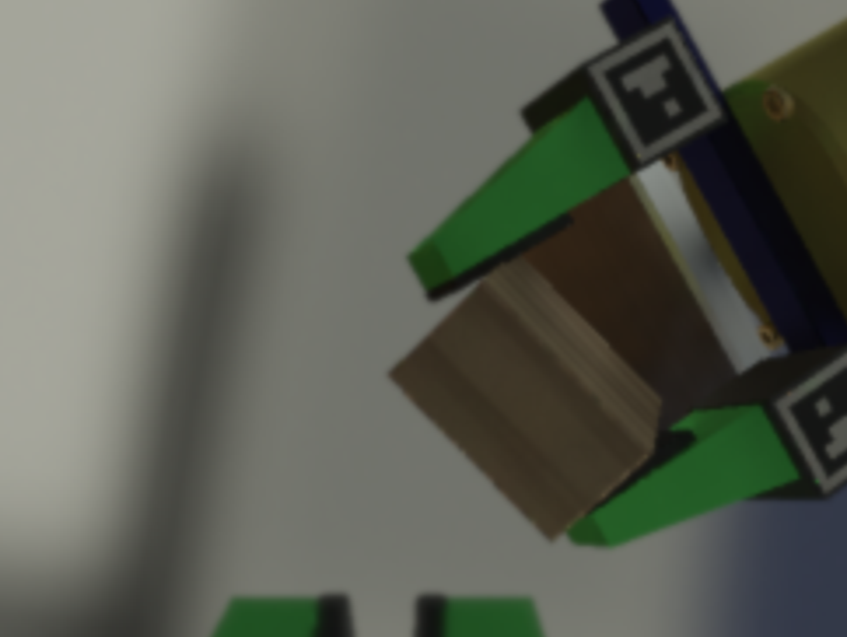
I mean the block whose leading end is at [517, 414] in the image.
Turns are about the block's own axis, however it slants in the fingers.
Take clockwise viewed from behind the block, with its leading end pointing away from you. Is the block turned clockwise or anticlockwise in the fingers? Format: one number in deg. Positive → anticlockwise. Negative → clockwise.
-15
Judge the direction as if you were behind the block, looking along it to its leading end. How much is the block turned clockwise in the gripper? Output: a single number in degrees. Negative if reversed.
15
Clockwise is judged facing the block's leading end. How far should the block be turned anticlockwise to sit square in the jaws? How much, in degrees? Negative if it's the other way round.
-15
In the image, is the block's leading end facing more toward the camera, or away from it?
toward
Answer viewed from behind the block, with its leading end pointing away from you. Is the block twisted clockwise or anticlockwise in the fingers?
clockwise
